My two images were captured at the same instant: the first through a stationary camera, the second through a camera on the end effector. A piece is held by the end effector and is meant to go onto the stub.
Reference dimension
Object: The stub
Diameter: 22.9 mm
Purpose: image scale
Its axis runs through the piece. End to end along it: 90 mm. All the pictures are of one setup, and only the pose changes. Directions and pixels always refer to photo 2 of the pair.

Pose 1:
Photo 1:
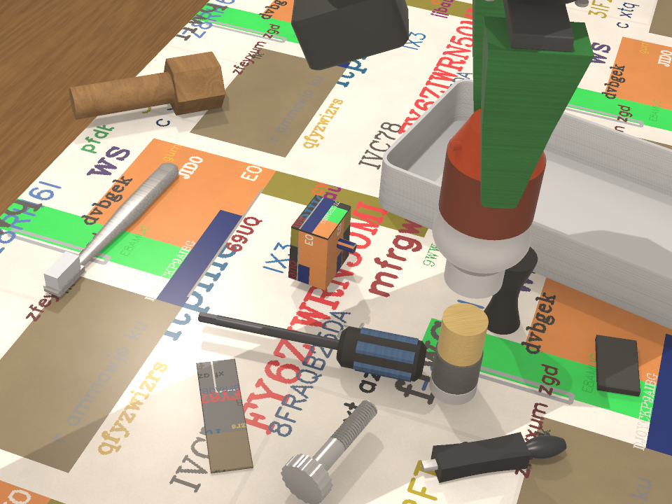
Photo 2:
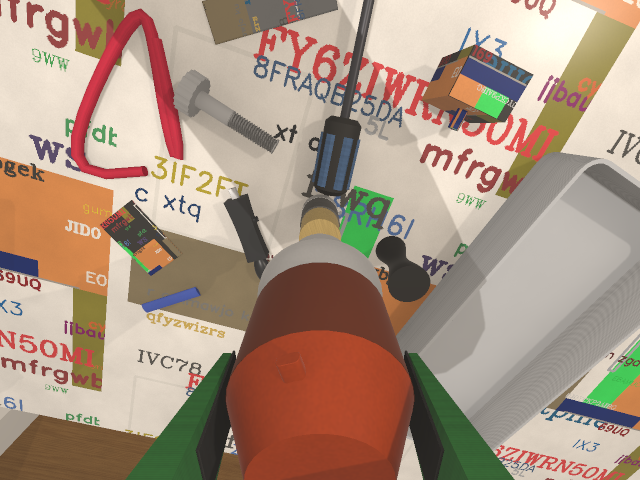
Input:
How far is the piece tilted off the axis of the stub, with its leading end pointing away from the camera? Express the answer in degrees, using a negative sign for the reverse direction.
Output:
0
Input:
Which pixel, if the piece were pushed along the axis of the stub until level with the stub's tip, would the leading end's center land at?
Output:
[320, 239]

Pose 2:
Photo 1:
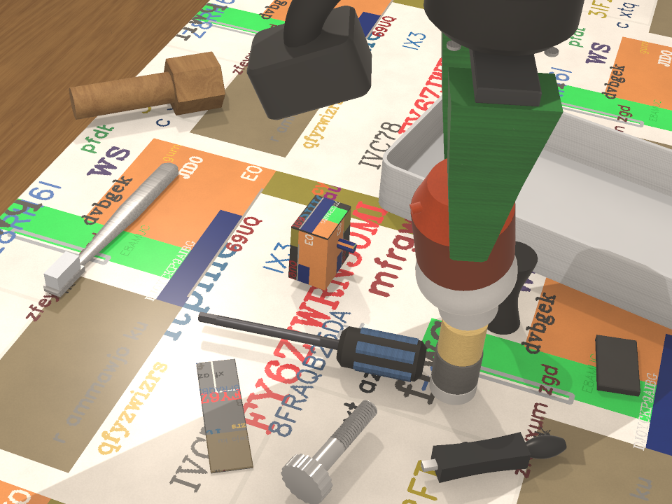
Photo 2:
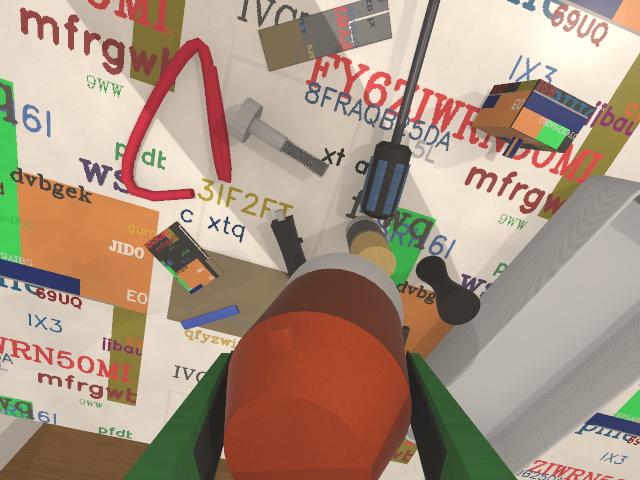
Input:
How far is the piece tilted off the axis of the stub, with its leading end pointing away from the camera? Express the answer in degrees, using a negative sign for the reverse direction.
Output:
+13
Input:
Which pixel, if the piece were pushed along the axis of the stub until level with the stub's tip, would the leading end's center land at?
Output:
[344, 260]

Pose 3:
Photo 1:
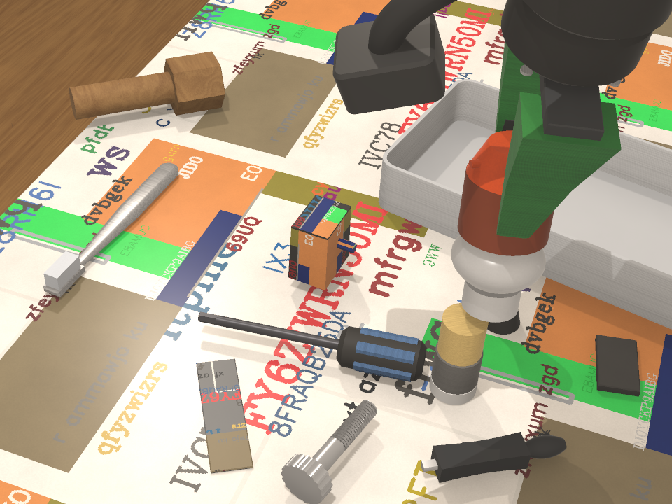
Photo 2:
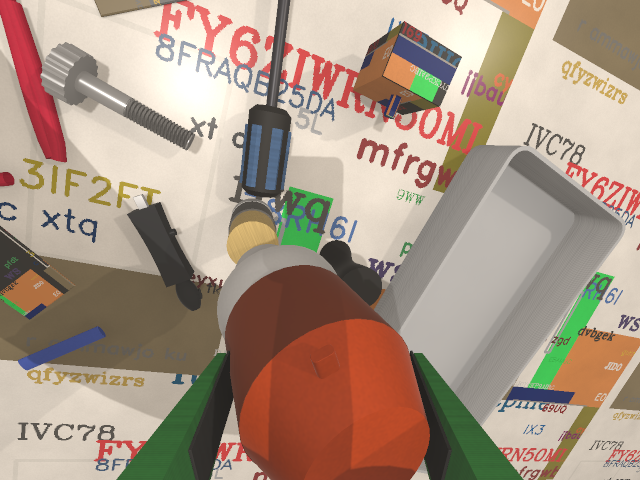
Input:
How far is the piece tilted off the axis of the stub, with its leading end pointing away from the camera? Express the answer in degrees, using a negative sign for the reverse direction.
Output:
-1
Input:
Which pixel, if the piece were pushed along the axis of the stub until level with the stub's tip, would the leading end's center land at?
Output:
[265, 268]

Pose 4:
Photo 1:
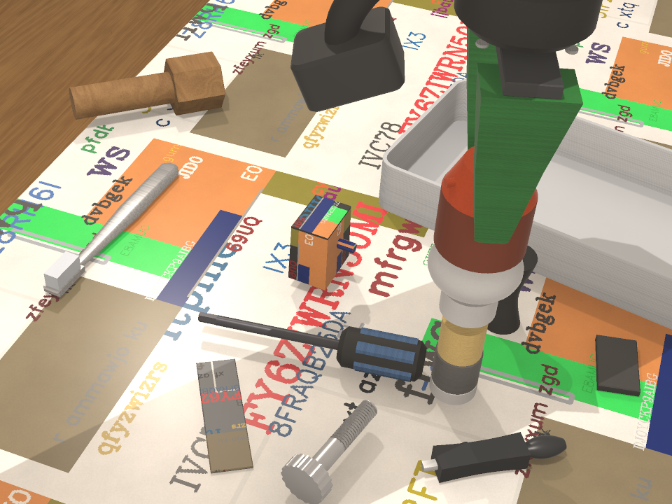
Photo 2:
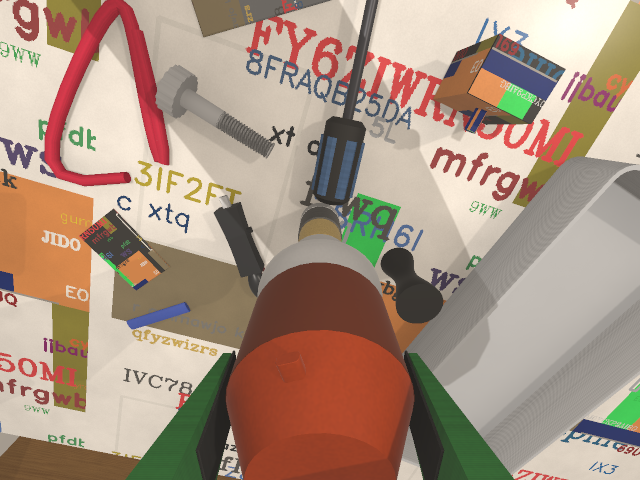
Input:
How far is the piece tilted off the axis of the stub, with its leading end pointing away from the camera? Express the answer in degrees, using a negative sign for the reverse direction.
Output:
0
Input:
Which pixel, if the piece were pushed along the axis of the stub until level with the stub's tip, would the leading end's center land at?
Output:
[319, 255]

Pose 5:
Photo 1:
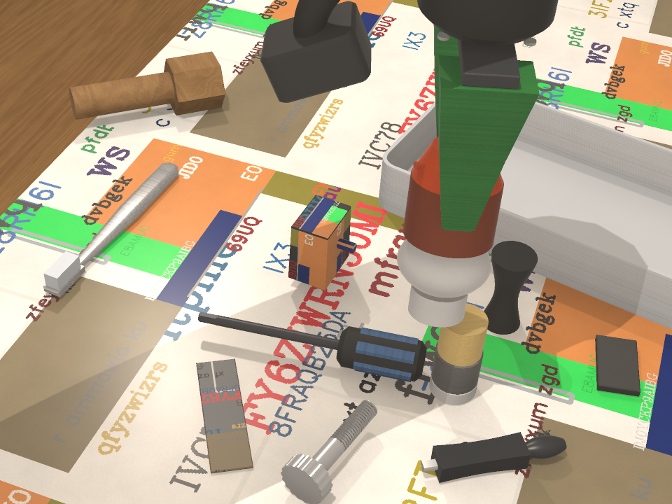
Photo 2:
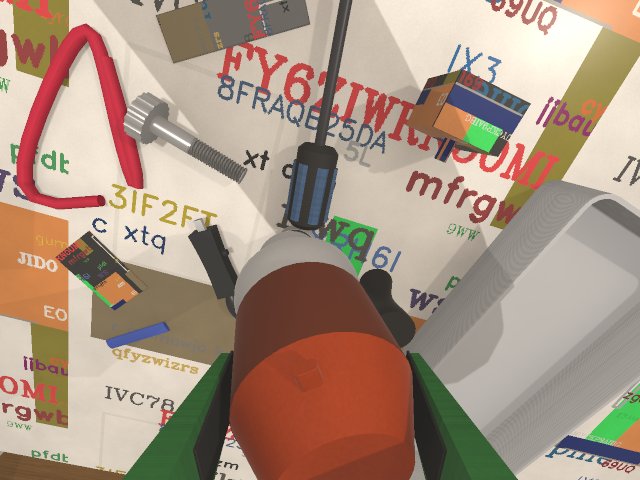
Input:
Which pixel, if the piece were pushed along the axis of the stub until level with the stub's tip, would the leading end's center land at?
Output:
[290, 256]
